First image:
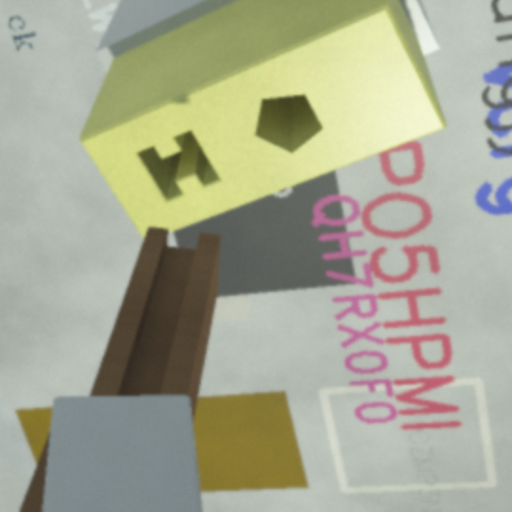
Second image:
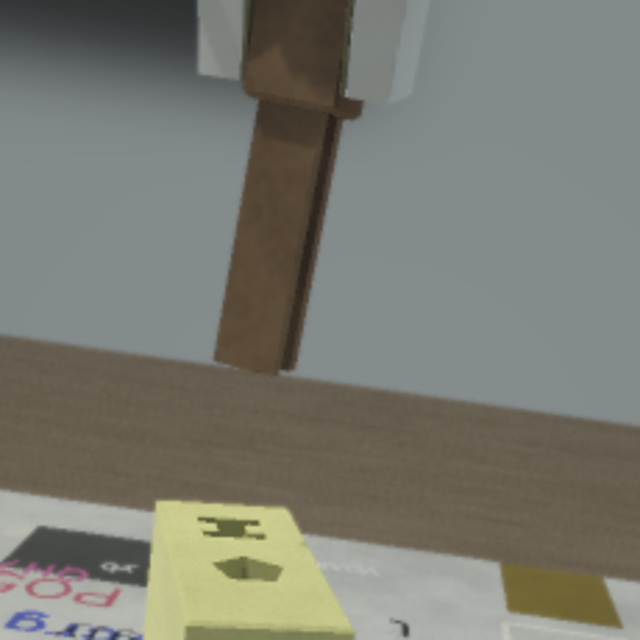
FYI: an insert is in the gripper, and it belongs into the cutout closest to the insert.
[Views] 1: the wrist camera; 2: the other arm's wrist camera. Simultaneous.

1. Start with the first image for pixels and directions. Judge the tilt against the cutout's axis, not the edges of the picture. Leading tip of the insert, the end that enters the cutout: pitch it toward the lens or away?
Toward the lens
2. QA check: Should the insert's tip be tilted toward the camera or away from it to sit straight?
The tip should be tilted 3° toward the camera.
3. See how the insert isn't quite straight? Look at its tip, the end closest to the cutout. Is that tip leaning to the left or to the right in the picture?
Right
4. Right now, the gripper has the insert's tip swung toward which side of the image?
Right
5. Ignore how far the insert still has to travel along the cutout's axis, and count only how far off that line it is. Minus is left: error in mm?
4 mm
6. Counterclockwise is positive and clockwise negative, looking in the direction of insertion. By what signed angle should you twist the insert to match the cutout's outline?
+30°
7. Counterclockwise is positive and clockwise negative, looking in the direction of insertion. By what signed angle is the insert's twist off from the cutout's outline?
-30°
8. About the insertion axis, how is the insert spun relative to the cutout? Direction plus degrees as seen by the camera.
CW 30°
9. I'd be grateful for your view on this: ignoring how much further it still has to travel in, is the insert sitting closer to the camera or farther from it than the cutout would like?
closer
